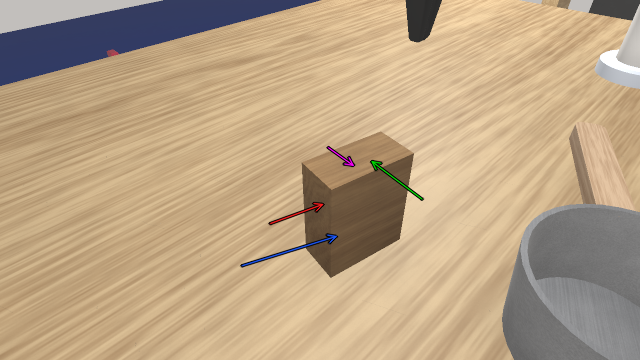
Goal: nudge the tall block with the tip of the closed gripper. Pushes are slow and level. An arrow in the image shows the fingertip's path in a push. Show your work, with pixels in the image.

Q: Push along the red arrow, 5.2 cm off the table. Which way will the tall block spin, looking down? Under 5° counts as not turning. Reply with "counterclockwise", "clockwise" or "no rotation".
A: Center of mass: (355, 204)
Path: (270, 223) to (322, 204)
The line of the push goes through the center of mass.
That leaves almost no lever to turn it.
Answer: no rotation
